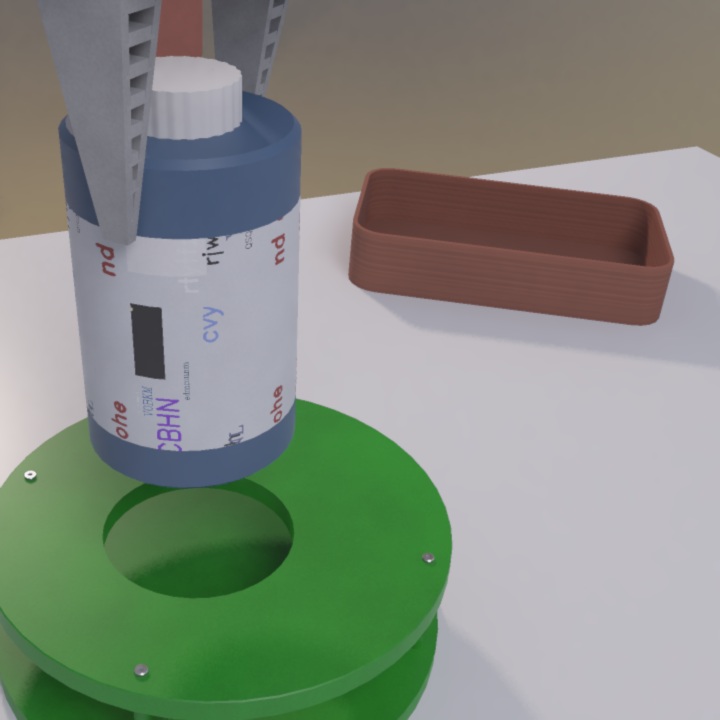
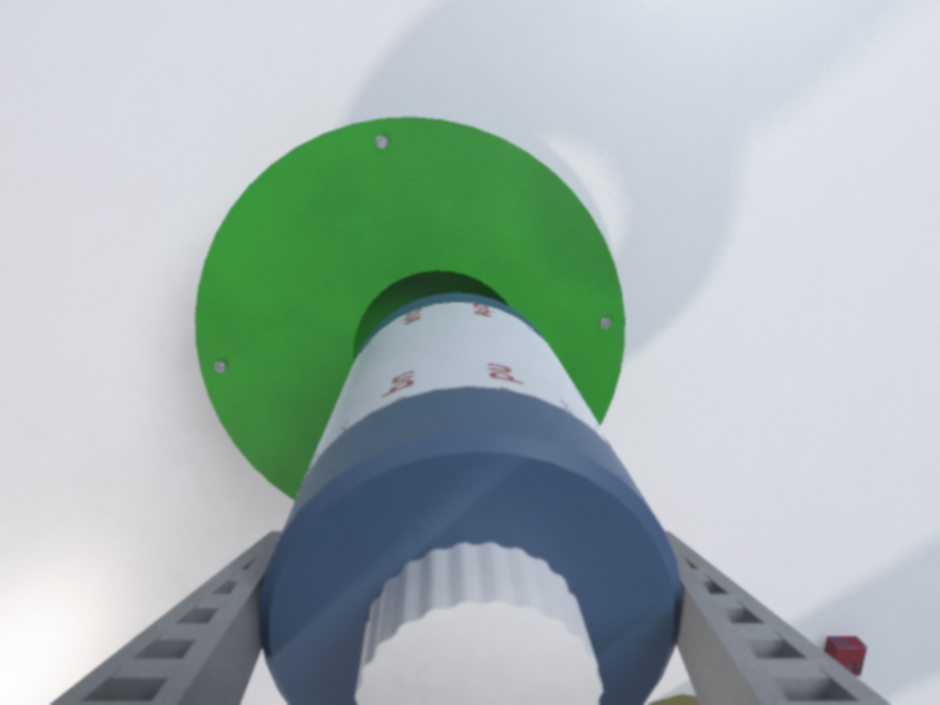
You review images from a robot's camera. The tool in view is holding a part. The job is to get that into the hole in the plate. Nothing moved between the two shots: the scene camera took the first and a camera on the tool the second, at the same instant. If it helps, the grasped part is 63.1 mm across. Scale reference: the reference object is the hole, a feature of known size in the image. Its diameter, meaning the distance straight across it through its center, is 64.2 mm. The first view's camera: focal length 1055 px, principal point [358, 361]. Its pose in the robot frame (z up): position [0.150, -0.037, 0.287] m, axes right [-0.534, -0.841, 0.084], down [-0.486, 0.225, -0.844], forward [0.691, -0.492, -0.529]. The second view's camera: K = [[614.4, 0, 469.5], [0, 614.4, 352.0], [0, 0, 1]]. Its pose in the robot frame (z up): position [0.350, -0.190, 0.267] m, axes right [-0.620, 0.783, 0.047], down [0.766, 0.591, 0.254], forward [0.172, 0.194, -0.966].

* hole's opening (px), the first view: [199, 529]
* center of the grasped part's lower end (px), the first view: [193, 429]
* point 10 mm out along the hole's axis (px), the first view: [199, 507]
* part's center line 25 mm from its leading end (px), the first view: [191, 360]
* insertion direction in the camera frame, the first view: [-0.08, 0.84, 0.53]
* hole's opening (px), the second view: [439, 356]
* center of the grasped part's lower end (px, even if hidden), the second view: [455, 394]
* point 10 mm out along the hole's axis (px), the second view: [439, 363]
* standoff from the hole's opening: 45.4 mm
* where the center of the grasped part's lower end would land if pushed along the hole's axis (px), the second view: [452, 355]
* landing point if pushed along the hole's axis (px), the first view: [193, 539]
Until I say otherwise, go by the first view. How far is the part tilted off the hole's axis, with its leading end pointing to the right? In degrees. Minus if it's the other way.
2
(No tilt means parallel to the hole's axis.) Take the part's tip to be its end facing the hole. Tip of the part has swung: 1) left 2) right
2
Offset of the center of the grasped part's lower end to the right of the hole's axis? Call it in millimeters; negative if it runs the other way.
-2.0
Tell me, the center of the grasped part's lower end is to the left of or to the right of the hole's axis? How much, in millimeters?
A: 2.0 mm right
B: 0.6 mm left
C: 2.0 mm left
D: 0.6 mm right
C
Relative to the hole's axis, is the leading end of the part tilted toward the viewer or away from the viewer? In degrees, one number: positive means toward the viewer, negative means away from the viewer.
1
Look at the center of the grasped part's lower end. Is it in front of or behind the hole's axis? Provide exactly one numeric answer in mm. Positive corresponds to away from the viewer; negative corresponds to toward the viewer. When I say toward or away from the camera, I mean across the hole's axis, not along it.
-4.5
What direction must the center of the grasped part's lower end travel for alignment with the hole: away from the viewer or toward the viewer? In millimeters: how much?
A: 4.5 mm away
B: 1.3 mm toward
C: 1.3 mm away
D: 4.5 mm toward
A
